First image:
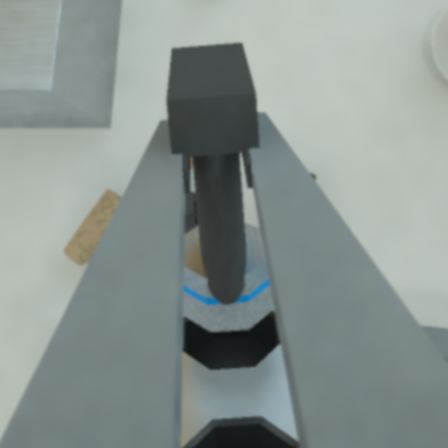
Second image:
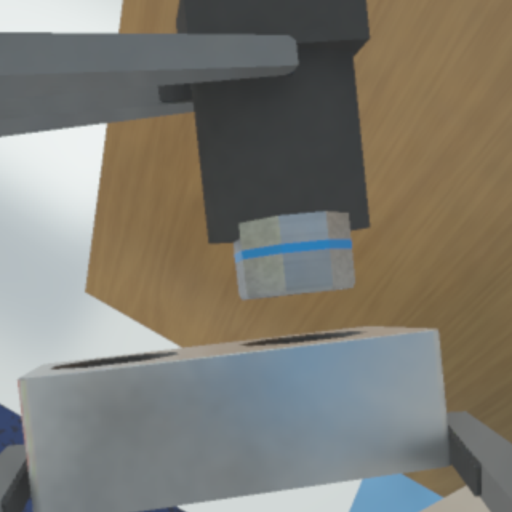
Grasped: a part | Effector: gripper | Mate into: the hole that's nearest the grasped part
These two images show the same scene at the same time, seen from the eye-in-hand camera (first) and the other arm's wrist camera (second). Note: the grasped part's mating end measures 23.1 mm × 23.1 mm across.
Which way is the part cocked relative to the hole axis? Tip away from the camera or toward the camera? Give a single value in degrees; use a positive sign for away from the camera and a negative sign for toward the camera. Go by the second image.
0.0
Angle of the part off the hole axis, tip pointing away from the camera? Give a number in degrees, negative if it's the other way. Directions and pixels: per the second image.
0.0
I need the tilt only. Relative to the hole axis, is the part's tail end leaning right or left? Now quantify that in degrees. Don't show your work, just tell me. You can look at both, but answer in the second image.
0.1° right
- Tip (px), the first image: (227, 300)
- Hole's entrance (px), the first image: (229, 330)
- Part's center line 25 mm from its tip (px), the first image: (220, 212)
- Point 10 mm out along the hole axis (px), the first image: (227, 297)
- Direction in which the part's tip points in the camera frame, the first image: [0.08, 0.95, 0.29]
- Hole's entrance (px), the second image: (302, 338)
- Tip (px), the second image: (296, 294)
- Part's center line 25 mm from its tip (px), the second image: (284, 176)
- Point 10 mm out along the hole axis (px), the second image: (297, 291)
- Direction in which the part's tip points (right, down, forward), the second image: [0.11, 0.99, 0.04]
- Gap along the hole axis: 9.5 mm
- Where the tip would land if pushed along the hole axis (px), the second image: (301, 338)
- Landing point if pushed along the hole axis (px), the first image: (230, 331)
